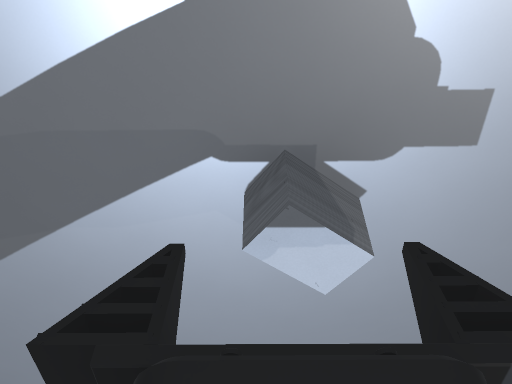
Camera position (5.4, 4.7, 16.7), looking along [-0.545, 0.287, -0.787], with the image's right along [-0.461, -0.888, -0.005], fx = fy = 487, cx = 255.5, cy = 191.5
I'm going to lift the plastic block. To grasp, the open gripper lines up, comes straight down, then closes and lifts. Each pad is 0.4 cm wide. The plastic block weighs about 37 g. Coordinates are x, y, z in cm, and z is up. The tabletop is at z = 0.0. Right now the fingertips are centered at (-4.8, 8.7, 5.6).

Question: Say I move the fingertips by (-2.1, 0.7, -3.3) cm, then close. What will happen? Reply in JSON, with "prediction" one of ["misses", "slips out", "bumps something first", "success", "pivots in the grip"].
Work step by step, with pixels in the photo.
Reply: Open fingertips: (209, 228) and (382, 226)
Their height above the table: 2.2 cm
Way in: clear.
The fingers overlap it by 1.3 cm from their tips.
Width at the pads: 4.9 cm
Once gripped, the pads press on it head-on.
Weight: about 37 g
Center of mass: (305, 222), 0.2 cm horizontally from the middle of where it's gripped
The pads can hold that.
Answer: {"prediction": "success"}

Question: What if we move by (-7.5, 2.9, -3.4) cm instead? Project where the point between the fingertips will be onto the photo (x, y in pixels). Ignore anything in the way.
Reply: (300, 317)

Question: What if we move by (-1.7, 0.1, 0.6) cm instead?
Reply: (315, 294)

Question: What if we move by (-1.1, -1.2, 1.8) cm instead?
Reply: (349, 303)
